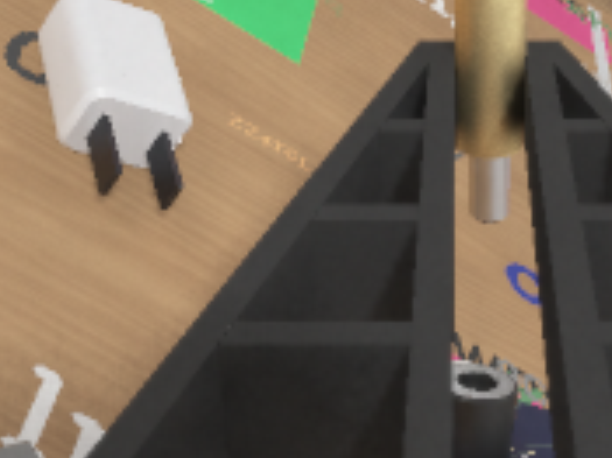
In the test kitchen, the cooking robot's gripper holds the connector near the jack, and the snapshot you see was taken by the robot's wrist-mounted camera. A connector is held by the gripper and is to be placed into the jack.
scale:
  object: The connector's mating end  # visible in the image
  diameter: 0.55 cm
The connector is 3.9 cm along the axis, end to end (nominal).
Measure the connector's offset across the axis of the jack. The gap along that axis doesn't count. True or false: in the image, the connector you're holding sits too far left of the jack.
True
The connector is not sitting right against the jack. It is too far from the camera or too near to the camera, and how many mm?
Too near to the camera, by 4 mm.
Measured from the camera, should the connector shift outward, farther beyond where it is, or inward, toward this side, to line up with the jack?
Outward
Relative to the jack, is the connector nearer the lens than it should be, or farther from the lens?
Nearer
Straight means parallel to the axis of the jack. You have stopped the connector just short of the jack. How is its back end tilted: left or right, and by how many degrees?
Left, 6°
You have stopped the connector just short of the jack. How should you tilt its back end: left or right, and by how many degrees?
Right, 6°
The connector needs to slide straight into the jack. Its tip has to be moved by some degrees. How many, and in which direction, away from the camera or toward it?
8 degrees, toward the camera.
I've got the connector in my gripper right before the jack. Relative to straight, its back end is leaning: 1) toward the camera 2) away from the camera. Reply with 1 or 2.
1
